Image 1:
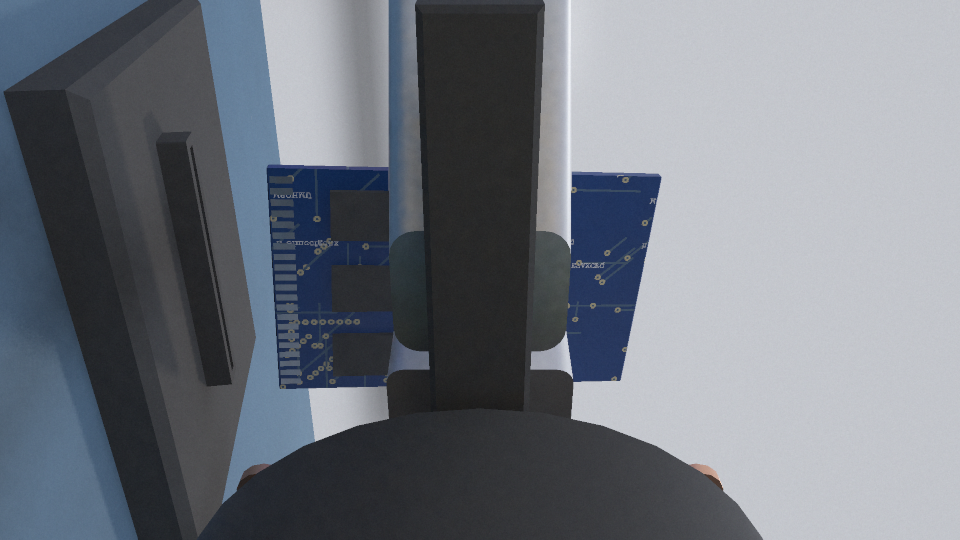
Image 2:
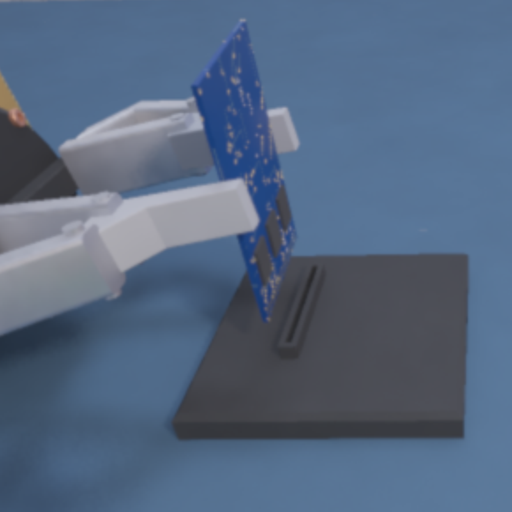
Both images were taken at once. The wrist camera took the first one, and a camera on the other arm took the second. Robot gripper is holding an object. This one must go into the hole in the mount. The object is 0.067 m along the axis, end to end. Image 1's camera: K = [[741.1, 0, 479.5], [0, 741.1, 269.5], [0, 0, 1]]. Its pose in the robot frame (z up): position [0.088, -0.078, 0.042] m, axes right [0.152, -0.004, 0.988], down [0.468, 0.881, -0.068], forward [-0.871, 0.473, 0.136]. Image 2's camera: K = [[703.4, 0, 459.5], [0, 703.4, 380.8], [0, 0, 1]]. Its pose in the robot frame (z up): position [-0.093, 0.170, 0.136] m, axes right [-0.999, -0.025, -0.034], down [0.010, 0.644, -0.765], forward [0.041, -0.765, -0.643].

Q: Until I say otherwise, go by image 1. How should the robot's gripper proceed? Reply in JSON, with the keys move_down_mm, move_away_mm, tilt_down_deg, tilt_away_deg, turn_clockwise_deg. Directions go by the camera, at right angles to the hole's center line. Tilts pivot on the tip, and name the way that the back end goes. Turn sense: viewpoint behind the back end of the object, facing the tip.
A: {"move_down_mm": -3.9, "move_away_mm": 2.8, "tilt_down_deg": -4, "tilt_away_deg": -2, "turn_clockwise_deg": 0}
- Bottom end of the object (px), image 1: (273, 284)
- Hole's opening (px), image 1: (213, 266)
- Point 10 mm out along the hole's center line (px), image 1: (271, 262)
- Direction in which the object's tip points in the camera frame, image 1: [-0.99, 0.00, -0.16]
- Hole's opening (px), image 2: (302, 301)
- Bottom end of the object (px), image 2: (281, 276)
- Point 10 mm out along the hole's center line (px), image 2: (297, 274)
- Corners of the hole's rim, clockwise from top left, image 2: (312, 265), (318, 265), (291, 342), (284, 342)
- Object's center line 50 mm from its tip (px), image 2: (238, 118)
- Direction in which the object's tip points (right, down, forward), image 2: [0.04, 0.72, 0.70]
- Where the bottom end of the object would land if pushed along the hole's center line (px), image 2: (288, 305)
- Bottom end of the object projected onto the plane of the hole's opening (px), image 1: (211, 289)
